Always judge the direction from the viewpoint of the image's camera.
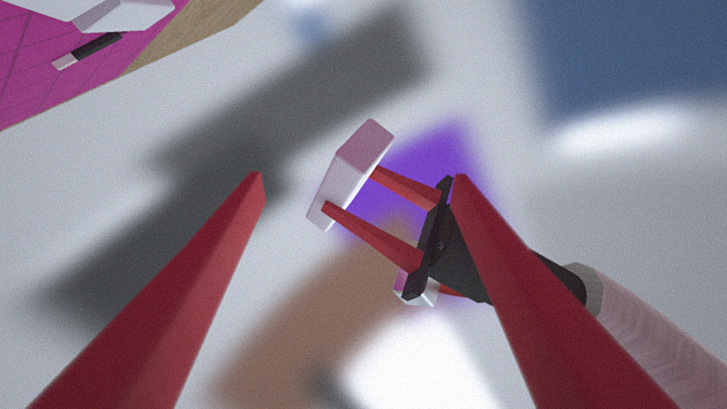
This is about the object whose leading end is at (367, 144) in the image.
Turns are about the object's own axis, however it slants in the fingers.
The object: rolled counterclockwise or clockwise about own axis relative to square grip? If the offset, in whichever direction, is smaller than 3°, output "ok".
Clockwise
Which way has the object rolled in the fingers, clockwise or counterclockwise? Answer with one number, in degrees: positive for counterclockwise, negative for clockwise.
-11
